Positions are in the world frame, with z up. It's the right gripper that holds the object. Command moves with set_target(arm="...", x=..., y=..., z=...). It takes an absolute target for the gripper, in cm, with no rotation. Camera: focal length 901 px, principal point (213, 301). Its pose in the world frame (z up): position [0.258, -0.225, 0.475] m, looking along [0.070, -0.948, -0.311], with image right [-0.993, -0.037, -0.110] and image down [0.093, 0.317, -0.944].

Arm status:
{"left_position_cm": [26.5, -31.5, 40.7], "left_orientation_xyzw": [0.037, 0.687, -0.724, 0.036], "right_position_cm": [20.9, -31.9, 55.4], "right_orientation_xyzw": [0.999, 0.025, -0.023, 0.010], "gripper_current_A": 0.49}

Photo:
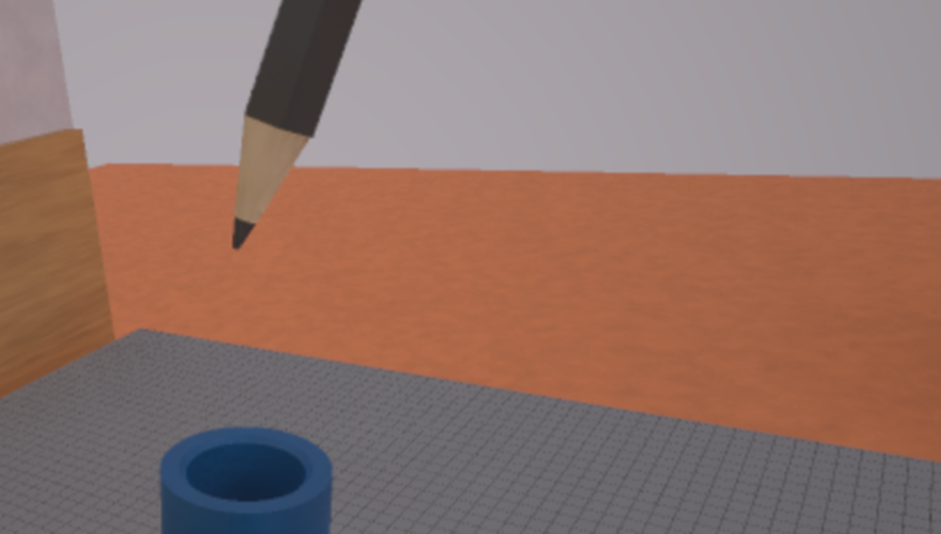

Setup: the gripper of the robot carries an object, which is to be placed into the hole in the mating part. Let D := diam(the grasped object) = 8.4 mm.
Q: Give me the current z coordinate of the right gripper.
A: 55.4 cm
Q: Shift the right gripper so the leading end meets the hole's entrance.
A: set_target(arm="right", x=21.0, y=-31.8, z=52.9)
